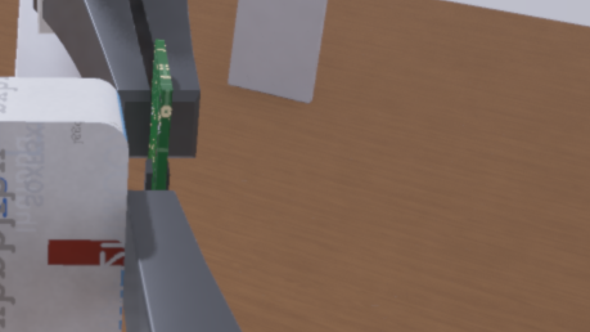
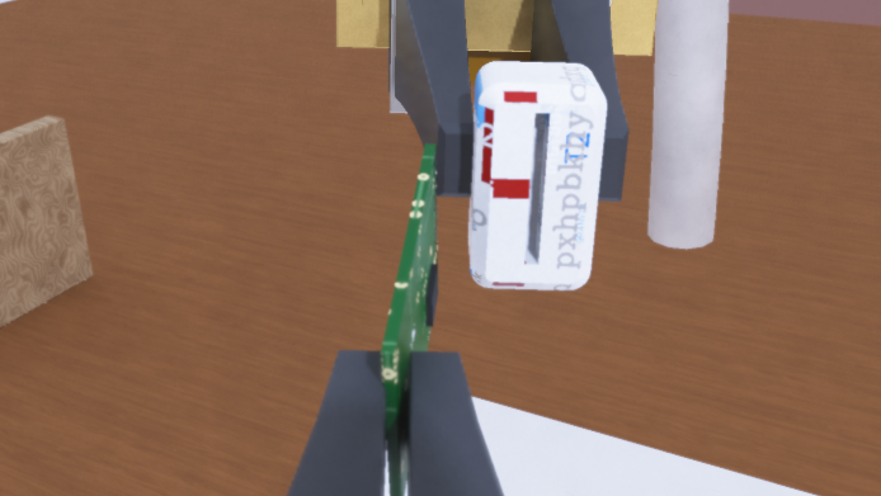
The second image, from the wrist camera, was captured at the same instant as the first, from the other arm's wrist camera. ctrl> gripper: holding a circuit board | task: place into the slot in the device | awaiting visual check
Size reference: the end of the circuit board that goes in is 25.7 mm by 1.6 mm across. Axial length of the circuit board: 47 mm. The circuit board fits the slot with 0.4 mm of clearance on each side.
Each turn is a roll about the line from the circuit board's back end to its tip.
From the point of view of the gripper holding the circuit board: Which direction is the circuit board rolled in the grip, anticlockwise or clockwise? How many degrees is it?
Anticlockwise, 2.9 degrees
